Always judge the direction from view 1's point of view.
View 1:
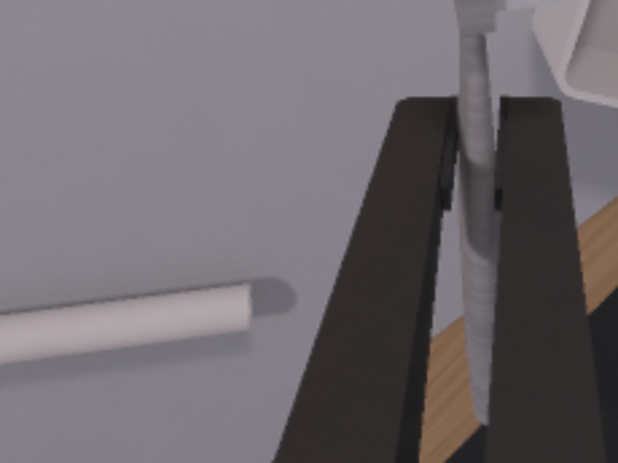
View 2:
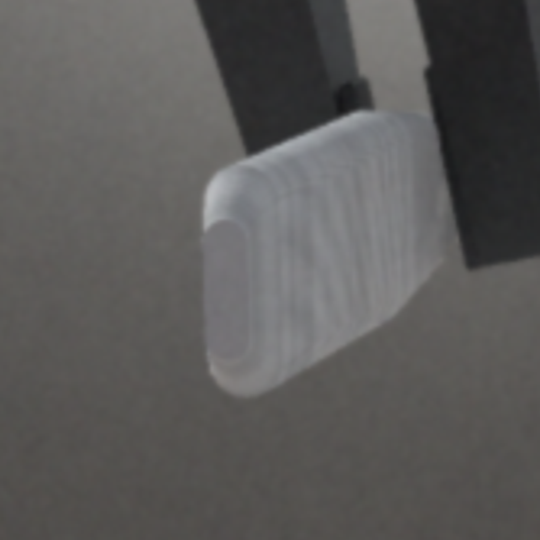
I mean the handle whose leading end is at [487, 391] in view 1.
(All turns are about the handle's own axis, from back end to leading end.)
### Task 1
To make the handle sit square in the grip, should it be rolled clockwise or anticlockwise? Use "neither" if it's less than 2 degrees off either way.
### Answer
clockwise

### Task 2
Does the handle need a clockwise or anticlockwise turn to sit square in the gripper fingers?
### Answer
clockwise
